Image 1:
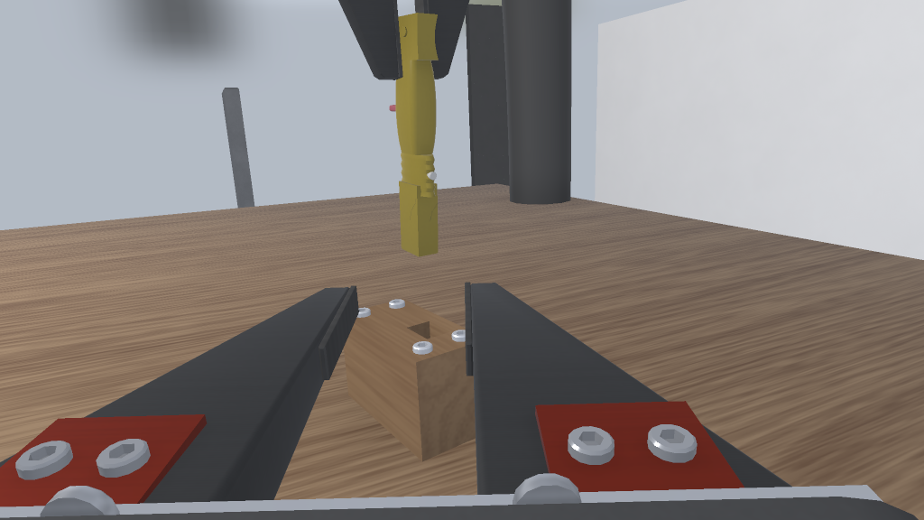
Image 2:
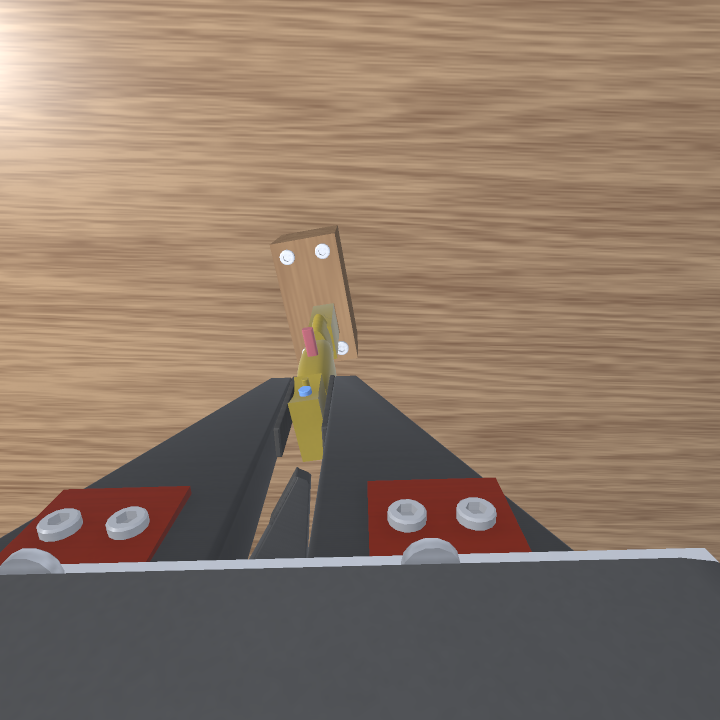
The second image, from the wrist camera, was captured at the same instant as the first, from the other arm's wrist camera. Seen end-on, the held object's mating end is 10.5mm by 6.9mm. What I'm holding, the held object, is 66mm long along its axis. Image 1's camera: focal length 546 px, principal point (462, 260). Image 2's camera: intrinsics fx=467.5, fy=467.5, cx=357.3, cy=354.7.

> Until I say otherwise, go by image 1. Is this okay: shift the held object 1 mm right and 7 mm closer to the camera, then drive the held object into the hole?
No. Tilt the held object's rear end 4° farther from the camera, pivoting on its tip. Then make that move, and guide it straight in.
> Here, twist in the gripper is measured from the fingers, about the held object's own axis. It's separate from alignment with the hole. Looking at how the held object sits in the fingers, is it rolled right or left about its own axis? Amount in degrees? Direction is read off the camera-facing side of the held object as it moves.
Right, 7°
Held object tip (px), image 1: (419, 251)
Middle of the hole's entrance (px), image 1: (428, 329)
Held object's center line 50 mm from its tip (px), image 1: (414, 79)
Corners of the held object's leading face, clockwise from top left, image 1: (402, 249), (420, 245), (437, 253), (418, 256)
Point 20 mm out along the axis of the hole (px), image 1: (424, 266)
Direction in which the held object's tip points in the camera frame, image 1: [0.00, 0.95, 0.30]
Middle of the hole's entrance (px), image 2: (326, 320)
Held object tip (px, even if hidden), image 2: (326, 318)
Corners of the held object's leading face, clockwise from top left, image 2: (313, 306), (333, 303), (338, 331), (319, 334)
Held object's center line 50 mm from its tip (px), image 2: (315, 393)
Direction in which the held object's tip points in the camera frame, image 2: [-0.01, -0.42, 0.91]
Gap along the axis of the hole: 23 mm
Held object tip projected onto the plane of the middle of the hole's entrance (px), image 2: (329, 301)
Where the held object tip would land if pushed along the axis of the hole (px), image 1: (423, 321)
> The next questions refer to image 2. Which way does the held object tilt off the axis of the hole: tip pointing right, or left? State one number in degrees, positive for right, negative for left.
-1
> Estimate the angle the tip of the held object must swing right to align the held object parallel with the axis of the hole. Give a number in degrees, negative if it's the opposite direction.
+1
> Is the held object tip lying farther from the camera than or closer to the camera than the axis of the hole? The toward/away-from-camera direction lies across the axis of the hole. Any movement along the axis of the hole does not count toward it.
Closer
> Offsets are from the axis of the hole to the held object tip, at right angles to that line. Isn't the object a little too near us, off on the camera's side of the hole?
Yes
